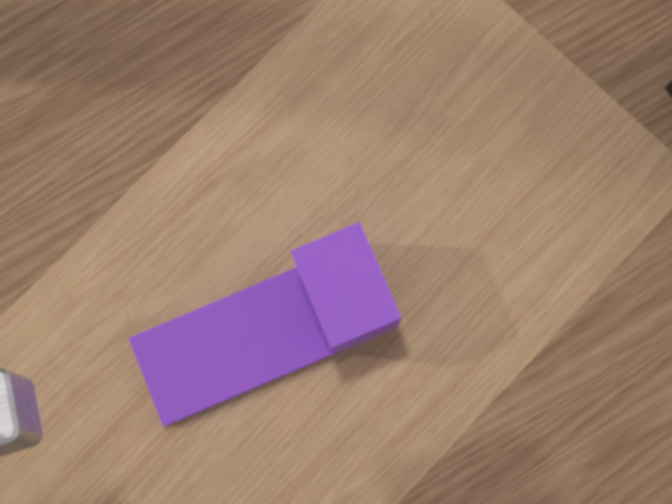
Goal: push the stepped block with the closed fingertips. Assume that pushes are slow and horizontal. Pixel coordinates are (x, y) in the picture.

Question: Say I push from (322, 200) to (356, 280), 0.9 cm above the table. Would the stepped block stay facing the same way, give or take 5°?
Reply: No
